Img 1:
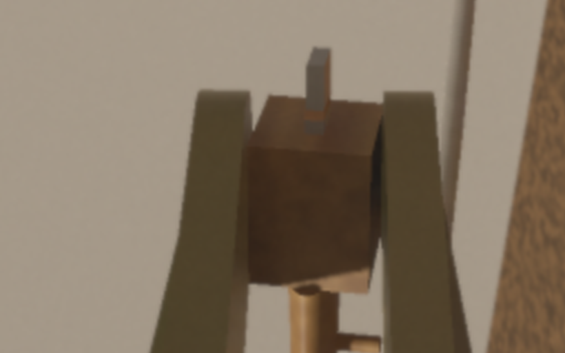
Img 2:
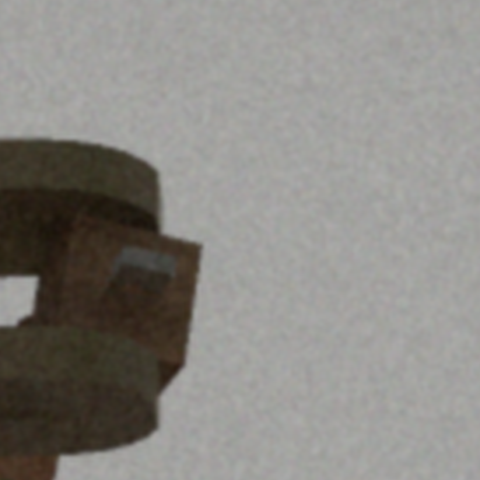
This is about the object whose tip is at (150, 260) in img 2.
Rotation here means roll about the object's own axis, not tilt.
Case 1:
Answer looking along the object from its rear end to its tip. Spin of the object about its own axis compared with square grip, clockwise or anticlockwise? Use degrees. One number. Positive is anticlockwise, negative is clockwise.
7
